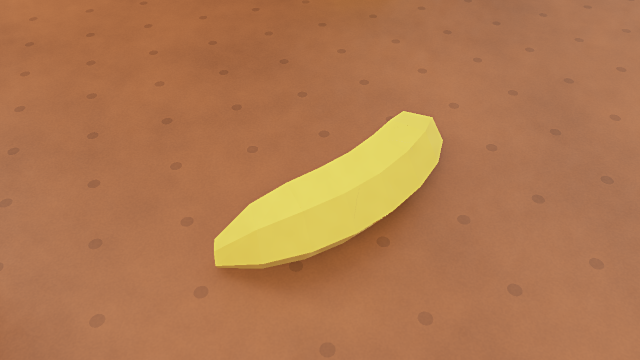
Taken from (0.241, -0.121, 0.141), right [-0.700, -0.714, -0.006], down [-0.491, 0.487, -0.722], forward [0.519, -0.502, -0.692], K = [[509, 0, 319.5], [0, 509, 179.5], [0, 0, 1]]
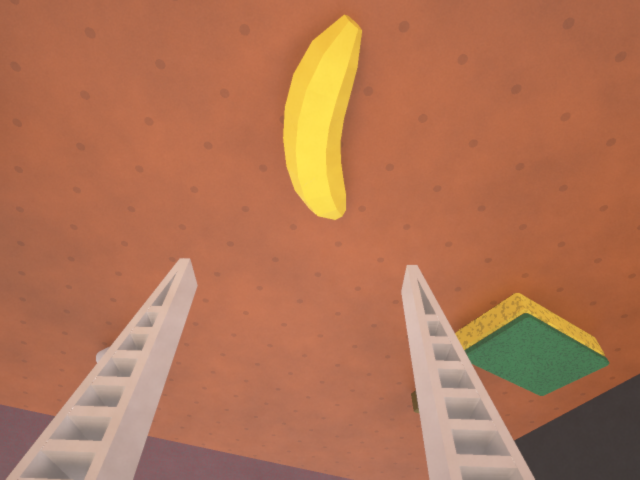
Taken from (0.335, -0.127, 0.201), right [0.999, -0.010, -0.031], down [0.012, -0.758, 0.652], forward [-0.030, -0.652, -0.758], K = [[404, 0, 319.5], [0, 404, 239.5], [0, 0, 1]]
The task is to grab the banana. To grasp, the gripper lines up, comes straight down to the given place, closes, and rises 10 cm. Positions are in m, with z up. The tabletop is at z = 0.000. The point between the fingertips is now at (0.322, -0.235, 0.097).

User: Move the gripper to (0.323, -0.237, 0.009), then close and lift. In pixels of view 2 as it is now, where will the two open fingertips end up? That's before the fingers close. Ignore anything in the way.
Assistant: (240, 158) and (384, 162)

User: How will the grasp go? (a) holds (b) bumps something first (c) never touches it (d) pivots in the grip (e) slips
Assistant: a
